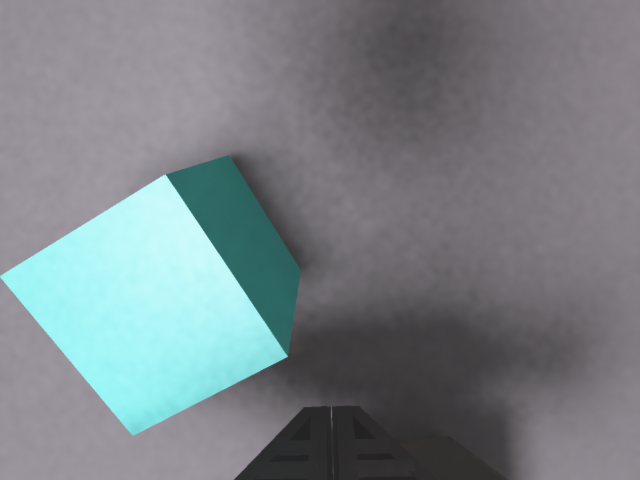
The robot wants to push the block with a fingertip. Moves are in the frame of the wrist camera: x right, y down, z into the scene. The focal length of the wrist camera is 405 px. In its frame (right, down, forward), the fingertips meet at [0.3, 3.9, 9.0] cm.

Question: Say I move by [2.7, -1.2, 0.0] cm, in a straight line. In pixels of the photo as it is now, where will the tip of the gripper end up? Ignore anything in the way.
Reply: [451, 363]

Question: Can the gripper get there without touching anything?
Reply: Yes
